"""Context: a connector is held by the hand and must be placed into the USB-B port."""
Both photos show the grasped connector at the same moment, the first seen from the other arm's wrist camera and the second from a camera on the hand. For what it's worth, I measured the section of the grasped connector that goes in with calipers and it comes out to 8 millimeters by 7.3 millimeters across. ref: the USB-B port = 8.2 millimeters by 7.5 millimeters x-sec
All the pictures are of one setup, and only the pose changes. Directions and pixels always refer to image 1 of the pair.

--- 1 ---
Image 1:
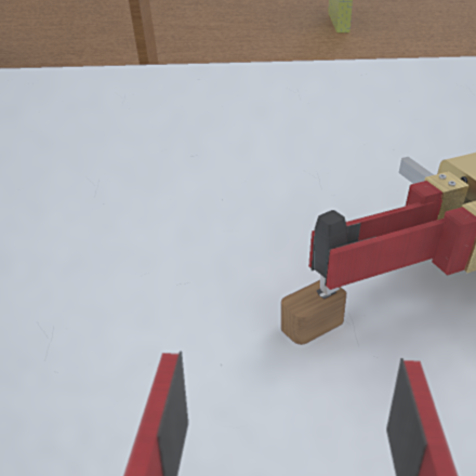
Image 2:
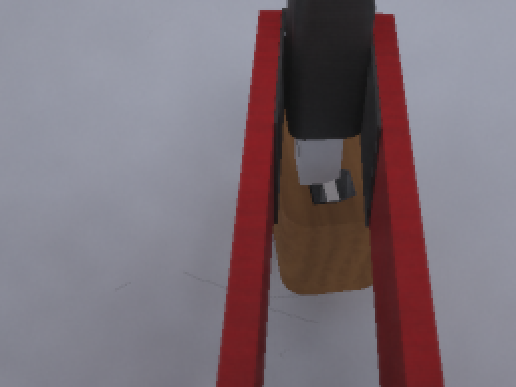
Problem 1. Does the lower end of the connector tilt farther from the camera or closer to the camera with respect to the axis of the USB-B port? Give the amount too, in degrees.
1 deg farther

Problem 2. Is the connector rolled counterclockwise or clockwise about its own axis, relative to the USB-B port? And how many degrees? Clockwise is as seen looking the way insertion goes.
2 deg clockwise

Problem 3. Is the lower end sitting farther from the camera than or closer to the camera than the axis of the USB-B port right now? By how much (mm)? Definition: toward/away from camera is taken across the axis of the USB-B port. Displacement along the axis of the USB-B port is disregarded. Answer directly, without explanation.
2.2 mm closer

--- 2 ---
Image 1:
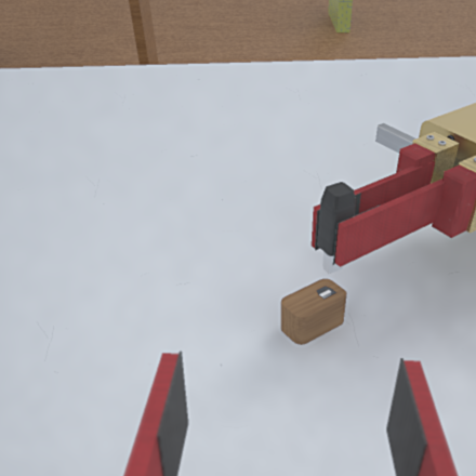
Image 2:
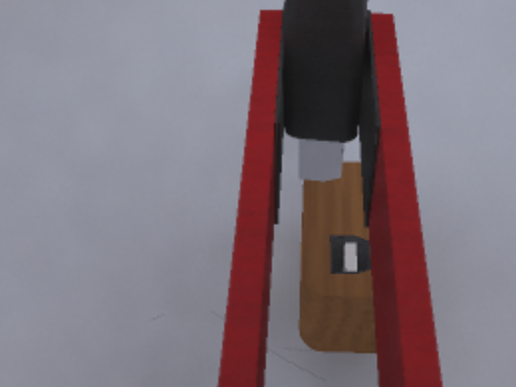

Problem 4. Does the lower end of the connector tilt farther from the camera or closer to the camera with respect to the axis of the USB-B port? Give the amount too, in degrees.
1 deg farther

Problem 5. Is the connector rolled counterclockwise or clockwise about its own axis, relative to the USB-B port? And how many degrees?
6 deg clockwise

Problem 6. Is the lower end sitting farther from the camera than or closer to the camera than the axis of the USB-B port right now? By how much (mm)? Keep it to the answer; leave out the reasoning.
7.2 mm closer

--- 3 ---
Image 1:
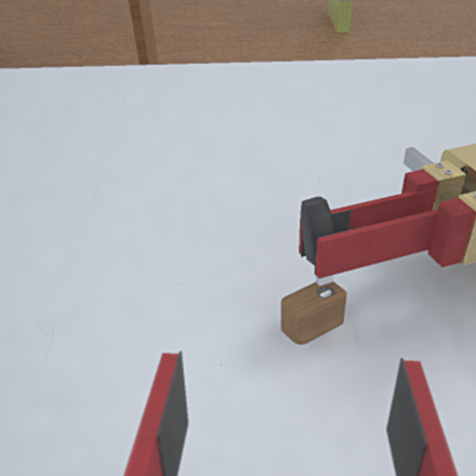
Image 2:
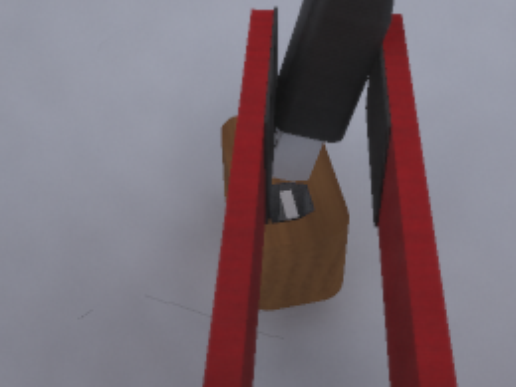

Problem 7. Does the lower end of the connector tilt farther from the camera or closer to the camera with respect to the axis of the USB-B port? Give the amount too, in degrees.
11 deg closer

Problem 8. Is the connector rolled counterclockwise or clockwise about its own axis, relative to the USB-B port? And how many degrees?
14 deg clockwise

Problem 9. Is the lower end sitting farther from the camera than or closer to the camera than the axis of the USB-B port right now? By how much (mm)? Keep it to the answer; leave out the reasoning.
1.0 mm closer

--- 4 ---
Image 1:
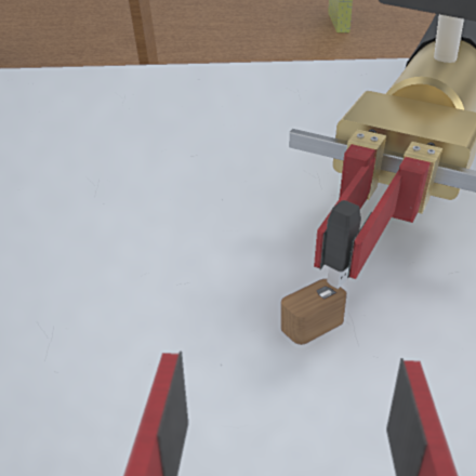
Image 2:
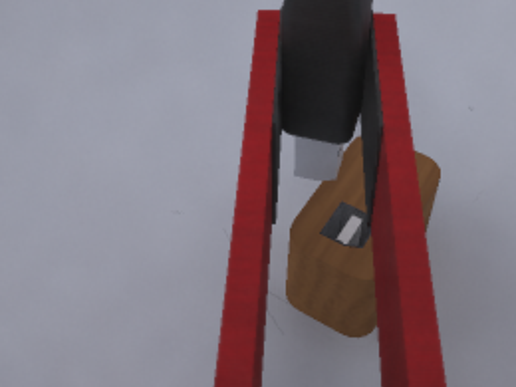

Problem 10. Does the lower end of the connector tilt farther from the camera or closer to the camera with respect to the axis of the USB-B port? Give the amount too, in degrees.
2 deg farther

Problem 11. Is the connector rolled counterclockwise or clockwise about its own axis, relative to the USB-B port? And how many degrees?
15 deg counterclockwise

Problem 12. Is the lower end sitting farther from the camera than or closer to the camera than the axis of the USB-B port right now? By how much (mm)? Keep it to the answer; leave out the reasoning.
6.0 mm closer
